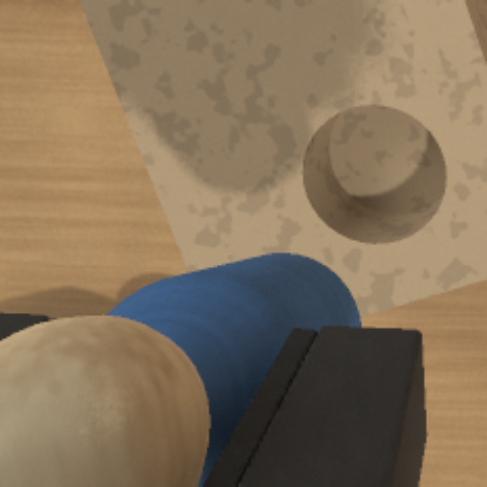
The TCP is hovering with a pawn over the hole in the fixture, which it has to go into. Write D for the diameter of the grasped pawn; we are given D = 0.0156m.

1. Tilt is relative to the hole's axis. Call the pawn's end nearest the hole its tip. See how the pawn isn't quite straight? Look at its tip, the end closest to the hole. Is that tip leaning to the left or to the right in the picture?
Left
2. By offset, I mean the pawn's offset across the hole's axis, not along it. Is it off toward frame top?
No
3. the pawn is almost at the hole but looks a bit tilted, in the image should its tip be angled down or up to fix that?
its tip should be angled up.
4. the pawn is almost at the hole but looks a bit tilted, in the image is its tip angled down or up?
its tip is angled down.
